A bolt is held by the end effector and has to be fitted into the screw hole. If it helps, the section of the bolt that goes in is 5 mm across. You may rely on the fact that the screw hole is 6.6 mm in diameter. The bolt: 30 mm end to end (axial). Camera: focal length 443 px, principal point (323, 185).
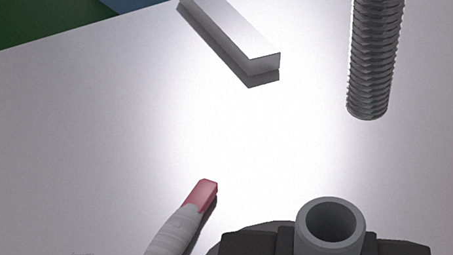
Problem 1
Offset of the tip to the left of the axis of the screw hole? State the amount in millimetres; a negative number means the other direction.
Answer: -1.9
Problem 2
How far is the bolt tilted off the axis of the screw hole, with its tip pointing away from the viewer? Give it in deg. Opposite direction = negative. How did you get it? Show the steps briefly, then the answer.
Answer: If it were straight, the bolt would be seen about 53° from end-on
It's seen about 46° from end-on
Its back end leans 53 - 46 = 7° toward the viewer, so its tip points away from the viewer
So: 7
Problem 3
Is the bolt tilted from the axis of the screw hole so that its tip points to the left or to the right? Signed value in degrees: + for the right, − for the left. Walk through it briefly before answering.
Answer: Tip at (366, 106)
10 mm back along its center line: (375, 31)
If it were straight, that would be at (382, 25)
The difference has a component of 5.9 px to the left
At about 10.16 px/mm, that's 5.9 / 10.16 = 0.6 mm
Its back end leans asin(0.6 / 10) = 3° that way, so its tip points to the right
So: 3
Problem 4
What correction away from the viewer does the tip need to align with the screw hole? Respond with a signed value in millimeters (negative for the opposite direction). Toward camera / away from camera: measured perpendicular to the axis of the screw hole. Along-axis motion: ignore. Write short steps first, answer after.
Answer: Tip at (366, 106), screw hole at (331, 221)
Gap along the axis ≈ 13.5 mm
Pushed straight in, it lands at (351, 184)
Its miss has a component of 39.5 px away from the viewer
Scale that way ≈ 5.68 px/mm
Offset = 39.5 / 5.68 = 7.0 mm
So: -7.0
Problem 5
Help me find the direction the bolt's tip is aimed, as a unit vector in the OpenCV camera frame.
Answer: [0.00, 0.59, 0.81]
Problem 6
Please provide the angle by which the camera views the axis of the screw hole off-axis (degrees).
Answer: 38 degrees
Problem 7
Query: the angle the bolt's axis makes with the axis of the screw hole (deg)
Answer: 8 degrees
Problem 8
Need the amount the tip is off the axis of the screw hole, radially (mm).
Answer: 7.2 mm
